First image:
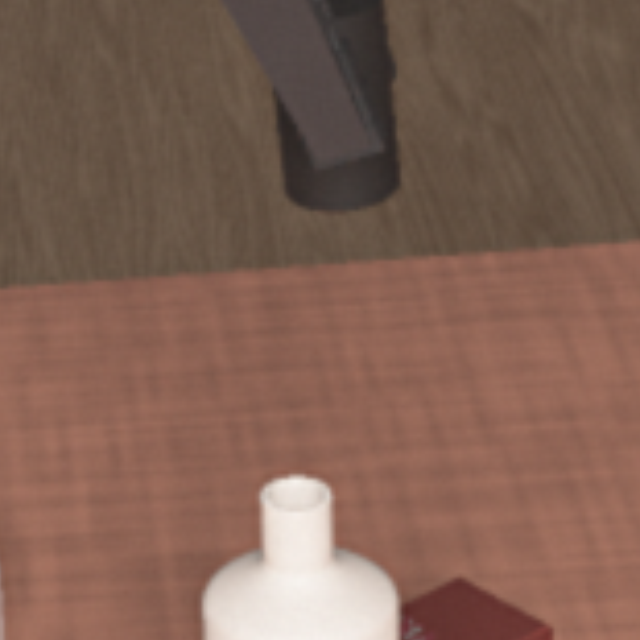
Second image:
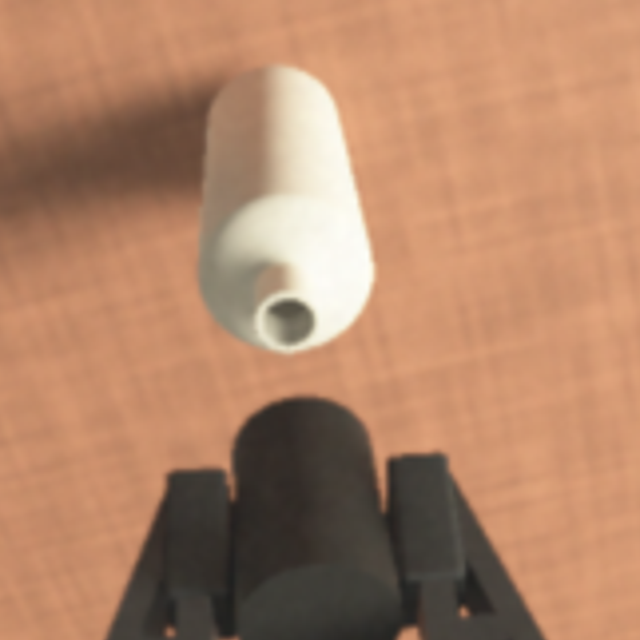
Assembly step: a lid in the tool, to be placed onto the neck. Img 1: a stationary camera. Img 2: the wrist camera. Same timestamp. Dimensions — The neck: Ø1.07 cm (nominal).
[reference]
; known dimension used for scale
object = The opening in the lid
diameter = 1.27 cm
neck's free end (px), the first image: (296, 494)
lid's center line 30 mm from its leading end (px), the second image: (320, 626)
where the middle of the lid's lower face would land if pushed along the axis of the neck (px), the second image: (286, 274)
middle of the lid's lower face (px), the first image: (342, 187)
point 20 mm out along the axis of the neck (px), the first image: (291, 379)
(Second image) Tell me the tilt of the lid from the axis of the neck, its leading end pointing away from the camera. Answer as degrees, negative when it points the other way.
-3
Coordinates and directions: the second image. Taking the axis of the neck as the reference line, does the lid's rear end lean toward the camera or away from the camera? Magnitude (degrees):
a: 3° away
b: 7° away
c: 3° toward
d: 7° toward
a
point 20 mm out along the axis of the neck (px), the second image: (293, 383)
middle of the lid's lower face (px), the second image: (302, 453)
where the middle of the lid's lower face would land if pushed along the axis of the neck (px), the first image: (351, 496)
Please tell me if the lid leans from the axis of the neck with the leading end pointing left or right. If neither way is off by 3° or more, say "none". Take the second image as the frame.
none
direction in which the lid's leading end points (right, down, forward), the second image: [-0.06, -0.61, 0.79]
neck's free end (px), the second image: (288, 322)
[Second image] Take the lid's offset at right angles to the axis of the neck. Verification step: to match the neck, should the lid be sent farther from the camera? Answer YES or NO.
YES
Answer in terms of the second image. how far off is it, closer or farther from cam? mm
closer, 8.5 mm
